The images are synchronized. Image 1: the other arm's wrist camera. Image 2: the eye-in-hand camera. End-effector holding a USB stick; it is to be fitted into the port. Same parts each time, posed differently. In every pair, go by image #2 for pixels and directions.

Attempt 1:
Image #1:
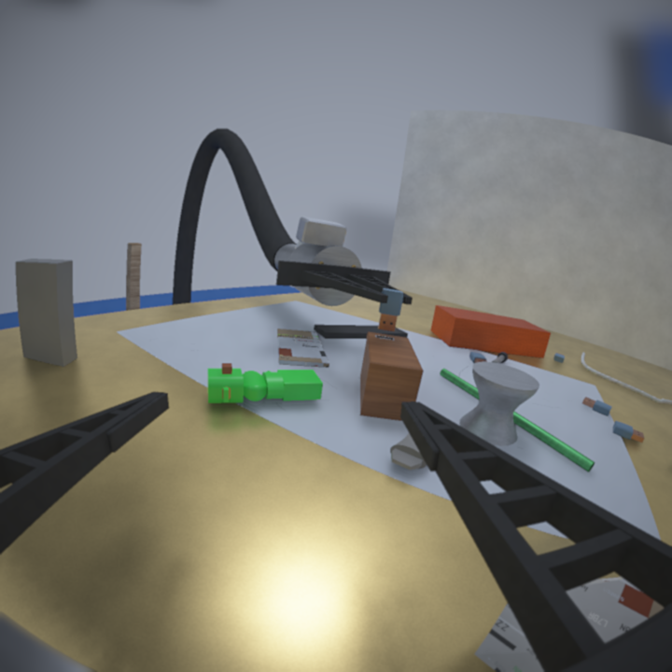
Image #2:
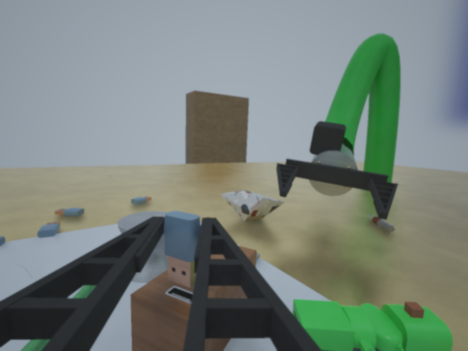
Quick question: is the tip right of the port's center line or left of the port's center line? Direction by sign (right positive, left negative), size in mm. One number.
0
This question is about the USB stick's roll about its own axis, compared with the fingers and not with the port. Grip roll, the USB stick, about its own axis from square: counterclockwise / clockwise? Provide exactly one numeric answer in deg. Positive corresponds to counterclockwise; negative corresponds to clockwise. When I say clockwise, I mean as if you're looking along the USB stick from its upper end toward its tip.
-30
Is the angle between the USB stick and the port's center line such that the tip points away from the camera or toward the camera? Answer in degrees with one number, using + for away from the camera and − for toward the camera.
0
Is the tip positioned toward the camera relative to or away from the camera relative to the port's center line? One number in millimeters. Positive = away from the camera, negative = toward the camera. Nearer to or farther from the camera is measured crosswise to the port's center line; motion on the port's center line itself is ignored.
0
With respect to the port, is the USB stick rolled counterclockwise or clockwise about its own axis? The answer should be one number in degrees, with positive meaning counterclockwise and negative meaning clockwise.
0
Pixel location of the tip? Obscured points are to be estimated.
(181, 281)
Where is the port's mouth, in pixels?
(181, 294)
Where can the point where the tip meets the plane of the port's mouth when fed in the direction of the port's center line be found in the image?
(181, 294)
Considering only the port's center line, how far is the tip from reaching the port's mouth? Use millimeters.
6 mm

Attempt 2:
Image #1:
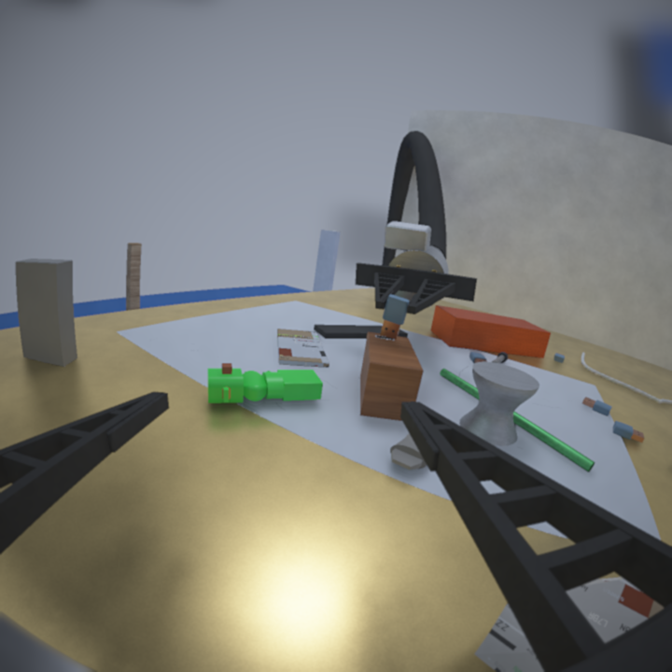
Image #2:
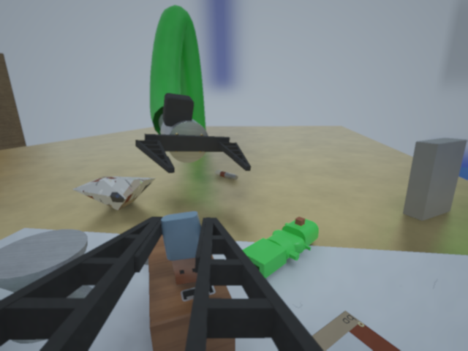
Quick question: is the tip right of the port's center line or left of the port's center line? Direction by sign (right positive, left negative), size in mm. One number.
-3
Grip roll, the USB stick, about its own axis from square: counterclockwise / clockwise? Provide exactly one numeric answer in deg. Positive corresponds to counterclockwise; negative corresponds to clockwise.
0
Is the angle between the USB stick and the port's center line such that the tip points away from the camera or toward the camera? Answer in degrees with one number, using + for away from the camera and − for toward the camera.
-6
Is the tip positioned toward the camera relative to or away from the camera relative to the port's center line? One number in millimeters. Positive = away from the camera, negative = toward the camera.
5
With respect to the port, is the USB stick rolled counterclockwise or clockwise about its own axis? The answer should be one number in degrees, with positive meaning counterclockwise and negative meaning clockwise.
-16
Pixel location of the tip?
(191, 279)
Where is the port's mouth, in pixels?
(198, 292)
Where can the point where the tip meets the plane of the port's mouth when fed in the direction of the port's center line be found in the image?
(191, 285)
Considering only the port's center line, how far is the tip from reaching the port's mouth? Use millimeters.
3 mm
